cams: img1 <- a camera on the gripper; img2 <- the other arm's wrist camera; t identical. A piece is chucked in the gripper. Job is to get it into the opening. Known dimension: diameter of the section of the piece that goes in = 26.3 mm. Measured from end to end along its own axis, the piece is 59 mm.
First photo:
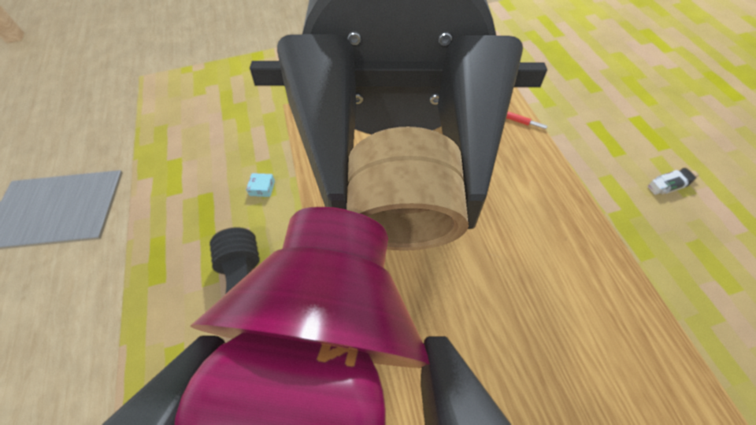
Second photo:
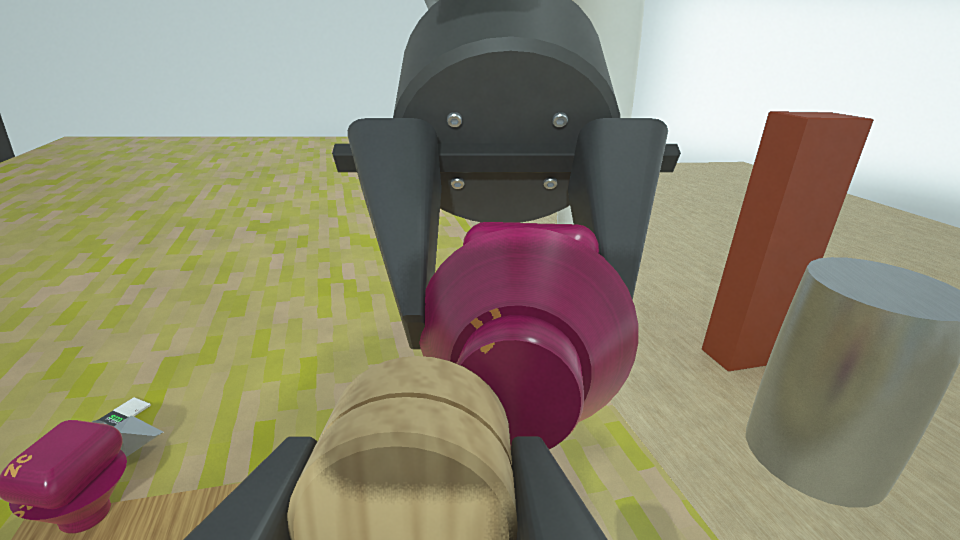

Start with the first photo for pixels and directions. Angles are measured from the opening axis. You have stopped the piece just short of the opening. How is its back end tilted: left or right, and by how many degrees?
Left, 8°

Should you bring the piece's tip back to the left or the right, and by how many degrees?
The left, 8°

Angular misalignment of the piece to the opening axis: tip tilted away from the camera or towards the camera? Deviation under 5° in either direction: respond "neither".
neither

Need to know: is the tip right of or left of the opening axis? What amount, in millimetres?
Left, 18 mm

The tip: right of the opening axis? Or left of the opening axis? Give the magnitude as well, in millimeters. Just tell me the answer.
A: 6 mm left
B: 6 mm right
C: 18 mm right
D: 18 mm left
D

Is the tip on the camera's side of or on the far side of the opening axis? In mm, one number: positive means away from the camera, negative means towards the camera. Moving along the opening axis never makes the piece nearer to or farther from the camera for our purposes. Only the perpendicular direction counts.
-7

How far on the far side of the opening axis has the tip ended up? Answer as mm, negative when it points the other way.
-7
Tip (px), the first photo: [339, 227]
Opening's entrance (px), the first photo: [406, 230]
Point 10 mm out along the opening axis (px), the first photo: [407, 264]
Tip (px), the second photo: [515, 400]
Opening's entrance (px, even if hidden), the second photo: [420, 436]
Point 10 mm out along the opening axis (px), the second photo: [425, 407]
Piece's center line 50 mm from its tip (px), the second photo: [528, 309]
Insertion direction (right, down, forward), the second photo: [0.00, 0.30, -0.95]
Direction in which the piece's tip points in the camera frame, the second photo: [-0.15, 0.27, -0.95]
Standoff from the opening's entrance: 2 mm
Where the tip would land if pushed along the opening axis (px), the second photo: [515, 405]
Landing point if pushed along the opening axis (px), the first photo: [340, 220]

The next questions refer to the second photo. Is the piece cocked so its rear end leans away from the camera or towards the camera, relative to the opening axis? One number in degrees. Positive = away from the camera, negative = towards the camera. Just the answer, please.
1

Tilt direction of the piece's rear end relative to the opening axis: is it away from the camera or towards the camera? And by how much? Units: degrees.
Away, 1°
